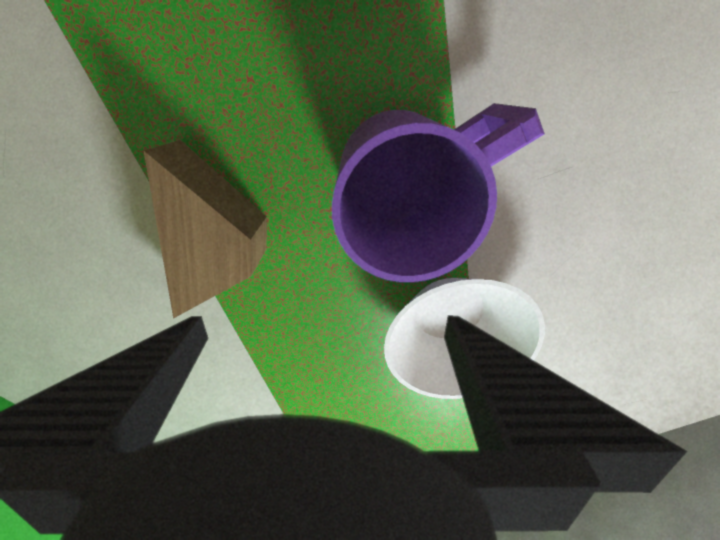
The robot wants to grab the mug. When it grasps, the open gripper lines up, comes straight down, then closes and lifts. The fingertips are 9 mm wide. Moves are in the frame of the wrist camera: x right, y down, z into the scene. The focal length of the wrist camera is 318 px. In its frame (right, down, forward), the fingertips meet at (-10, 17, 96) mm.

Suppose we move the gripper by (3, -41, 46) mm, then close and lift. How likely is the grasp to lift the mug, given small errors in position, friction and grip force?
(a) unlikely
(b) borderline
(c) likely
b

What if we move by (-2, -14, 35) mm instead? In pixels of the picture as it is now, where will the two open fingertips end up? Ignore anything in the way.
(242, 277) and (418, 277)

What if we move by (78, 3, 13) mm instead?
(449, 328) and (660, 327)

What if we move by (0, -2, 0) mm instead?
(205, 319) and (445, 319)

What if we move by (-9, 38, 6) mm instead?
(185, 440) and (411, 438)

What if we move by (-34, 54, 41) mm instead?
(172, 435) and (341, 435)

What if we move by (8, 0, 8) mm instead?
(240, 323) and (462, 322)

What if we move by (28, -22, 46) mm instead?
(317, 258) and (480, 258)

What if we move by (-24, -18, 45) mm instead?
(200, 267) and (363, 267)
